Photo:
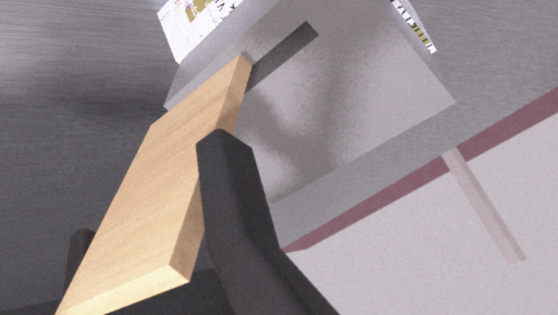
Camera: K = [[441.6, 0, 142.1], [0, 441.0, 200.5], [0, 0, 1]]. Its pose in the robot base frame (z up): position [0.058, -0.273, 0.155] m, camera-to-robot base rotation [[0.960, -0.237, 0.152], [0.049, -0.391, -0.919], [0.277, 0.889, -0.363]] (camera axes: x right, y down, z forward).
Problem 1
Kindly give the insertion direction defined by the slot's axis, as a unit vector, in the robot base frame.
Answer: [0.49, -0.37, -0.79]
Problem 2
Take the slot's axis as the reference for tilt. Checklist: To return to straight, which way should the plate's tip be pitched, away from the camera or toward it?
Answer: The tip should be pitched 3° away from the camera.
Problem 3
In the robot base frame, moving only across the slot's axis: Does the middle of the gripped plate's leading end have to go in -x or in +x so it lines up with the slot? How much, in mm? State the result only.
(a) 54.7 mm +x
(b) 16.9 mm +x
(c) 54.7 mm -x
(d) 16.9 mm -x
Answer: b
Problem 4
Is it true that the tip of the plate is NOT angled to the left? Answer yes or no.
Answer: yes
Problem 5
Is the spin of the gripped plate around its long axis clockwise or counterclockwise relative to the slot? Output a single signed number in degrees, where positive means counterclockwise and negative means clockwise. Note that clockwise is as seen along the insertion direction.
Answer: -1
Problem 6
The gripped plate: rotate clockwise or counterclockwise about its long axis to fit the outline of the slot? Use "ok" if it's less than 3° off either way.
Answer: ok
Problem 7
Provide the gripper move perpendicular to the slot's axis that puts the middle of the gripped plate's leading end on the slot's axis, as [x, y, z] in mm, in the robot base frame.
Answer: [16.9, 8.4, 6.6]
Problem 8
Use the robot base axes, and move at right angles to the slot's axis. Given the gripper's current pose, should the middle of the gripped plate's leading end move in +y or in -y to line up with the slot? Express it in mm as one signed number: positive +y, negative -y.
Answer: 8.4
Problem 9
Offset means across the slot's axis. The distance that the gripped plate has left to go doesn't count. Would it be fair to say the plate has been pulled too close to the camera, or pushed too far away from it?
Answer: pushed
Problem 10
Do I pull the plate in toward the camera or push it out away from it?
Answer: Pull it in toward the camera, 7.3 mm.
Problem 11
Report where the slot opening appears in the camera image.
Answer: [256, 73]
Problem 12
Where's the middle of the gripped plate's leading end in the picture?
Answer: [196, 98]
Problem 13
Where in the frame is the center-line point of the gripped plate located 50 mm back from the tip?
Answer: [156, 193]
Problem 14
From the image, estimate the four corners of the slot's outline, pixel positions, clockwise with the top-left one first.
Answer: [203, 106], [306, 20], [319, 35], [215, 117]
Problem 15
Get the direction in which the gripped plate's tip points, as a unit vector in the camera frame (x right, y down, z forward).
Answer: [0.30, -0.69, 0.66]
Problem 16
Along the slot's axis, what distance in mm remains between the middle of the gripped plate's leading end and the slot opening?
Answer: 10.8 mm
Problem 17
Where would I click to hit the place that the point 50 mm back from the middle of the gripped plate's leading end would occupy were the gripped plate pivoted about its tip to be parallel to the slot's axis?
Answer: [169, 190]
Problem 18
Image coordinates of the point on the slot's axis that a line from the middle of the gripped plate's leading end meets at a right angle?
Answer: [254, 88]
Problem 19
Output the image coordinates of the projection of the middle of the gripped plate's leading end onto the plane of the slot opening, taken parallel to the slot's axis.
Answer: [201, 83]
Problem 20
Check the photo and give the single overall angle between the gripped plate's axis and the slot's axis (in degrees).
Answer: 5°
